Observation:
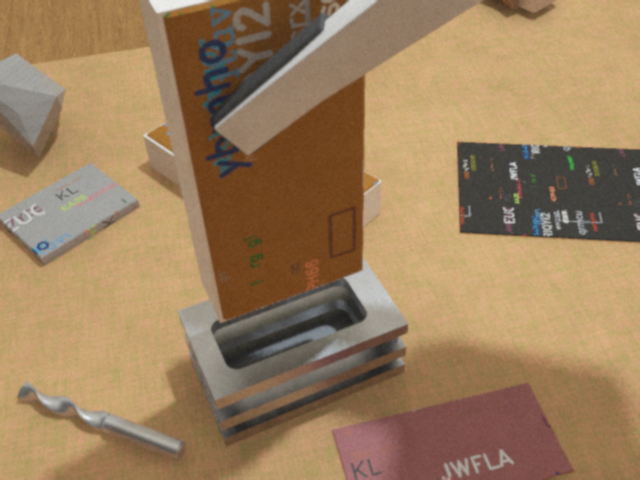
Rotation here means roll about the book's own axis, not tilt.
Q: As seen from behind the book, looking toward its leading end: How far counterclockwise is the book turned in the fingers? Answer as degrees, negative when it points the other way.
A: 29.6

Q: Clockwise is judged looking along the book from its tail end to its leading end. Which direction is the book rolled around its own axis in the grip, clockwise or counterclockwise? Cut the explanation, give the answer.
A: Counterclockwise
